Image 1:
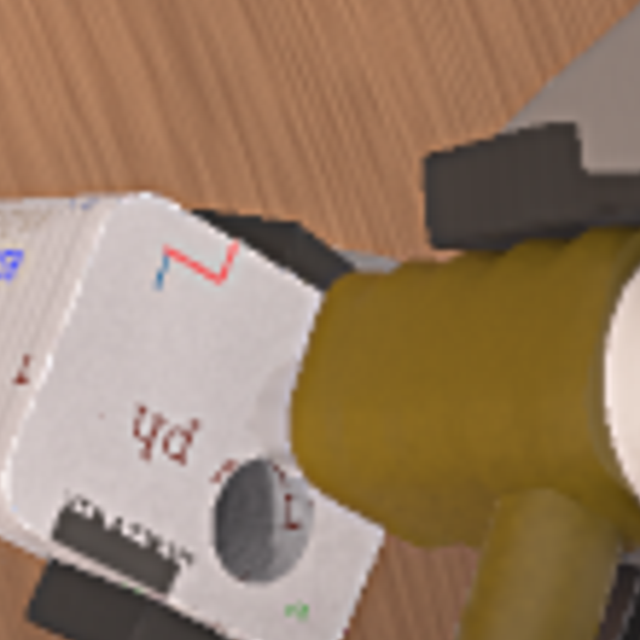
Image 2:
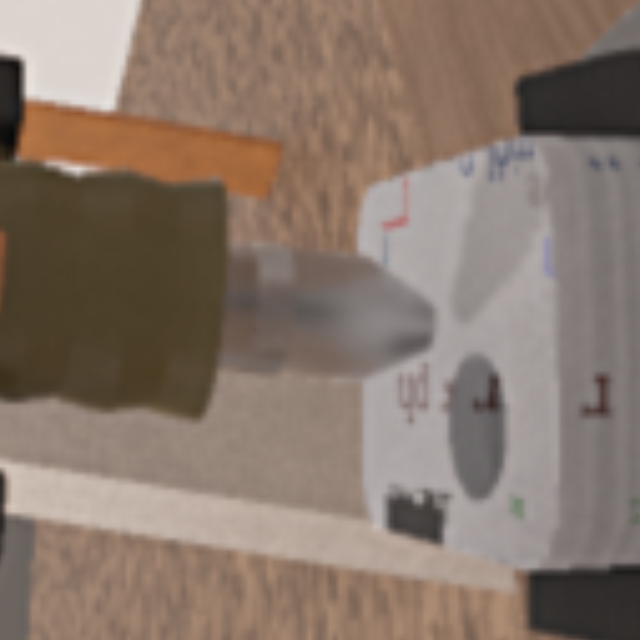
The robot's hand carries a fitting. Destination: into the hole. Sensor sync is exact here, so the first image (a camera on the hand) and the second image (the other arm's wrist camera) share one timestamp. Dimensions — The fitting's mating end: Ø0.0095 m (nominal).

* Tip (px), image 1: (267,420)
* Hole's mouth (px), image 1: (263,521)
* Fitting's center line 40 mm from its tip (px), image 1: (595,395)
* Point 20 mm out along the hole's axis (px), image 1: (403,557)
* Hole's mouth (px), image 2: (476,426)
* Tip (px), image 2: (427,327)
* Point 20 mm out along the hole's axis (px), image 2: (222,434)
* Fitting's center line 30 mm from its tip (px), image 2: (45,286)
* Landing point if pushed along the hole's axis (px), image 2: (449,326)
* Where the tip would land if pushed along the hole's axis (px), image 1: (254,418)

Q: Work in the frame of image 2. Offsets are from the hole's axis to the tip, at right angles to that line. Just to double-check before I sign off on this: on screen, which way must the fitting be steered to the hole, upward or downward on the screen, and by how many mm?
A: Downward, 7.3 mm

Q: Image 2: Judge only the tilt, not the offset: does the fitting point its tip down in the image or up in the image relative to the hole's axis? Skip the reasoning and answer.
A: Down

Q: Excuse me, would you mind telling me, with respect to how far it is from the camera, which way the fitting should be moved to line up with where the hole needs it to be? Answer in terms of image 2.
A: Nearer the camera
